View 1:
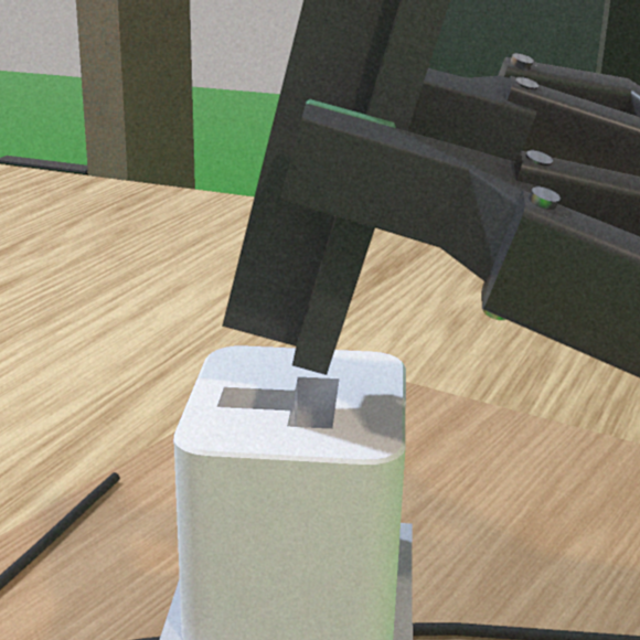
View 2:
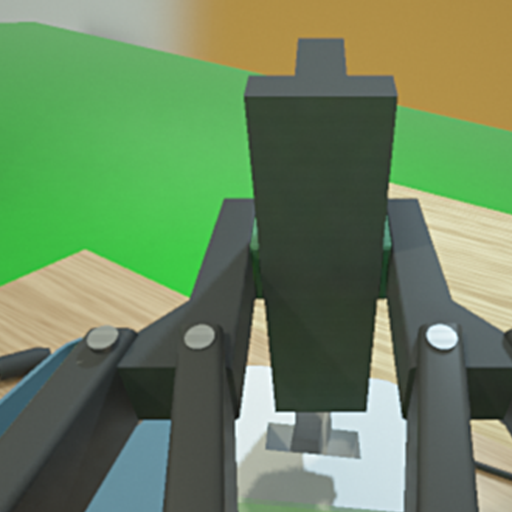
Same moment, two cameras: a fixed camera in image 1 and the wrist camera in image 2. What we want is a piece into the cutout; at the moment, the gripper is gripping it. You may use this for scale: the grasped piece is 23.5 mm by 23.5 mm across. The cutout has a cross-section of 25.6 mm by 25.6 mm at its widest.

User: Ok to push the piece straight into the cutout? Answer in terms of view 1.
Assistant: Not yet. Swing the piece's rear end 13 deg left and 11 deg away from the camera, pivoting on its tip. Then push it straight in.
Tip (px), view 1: (278, 330)
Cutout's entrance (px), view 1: (277, 399)
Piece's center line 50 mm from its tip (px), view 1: (342, 108)
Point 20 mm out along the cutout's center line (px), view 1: (278, 314)
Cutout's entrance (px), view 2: (313, 417)
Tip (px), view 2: (320, 372)
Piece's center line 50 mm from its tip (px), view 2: (320, 233)
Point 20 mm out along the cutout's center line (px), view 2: (324, 362)
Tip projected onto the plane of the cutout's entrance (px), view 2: (311, 417)
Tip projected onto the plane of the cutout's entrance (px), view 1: (278, 400)

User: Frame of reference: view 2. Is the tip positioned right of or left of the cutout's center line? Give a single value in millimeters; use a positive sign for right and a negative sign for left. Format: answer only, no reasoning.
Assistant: 0

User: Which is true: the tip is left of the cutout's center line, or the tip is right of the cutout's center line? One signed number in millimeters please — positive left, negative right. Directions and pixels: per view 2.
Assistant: 0

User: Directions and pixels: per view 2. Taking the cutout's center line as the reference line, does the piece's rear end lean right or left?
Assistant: Left

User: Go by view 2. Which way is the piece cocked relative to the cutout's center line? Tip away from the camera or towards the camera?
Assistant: Away

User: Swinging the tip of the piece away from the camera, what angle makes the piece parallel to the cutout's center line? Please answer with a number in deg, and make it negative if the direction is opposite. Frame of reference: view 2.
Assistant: -16
